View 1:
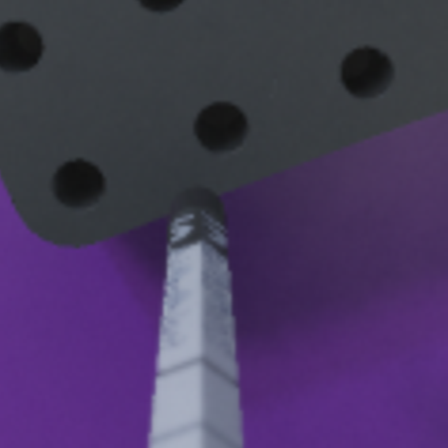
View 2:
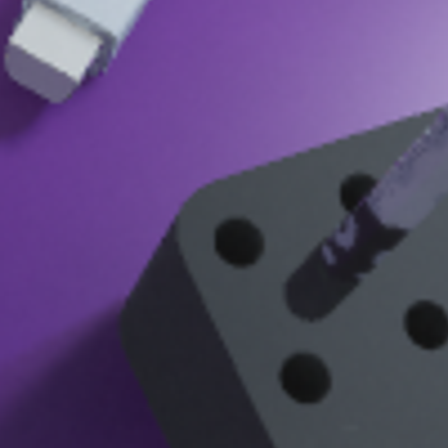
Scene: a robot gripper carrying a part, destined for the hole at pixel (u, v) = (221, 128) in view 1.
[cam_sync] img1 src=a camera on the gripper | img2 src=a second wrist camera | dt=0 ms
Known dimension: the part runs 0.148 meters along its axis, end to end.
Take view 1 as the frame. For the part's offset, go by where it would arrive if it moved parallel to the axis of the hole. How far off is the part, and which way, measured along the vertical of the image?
7.8 mm toward the bottom

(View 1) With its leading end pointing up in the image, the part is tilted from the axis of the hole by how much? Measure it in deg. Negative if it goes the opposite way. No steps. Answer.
0

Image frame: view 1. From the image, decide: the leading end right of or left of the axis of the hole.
left

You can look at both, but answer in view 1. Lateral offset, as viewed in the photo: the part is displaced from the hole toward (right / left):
Left
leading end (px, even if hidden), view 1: (197, 211)
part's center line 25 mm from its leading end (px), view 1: (196, 256)
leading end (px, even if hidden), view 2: (306, 298)
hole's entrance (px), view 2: (305, 378)
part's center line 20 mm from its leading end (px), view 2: (358, 243)
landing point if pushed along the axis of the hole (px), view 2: (255, 355)
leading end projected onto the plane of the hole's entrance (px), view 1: (198, 177)
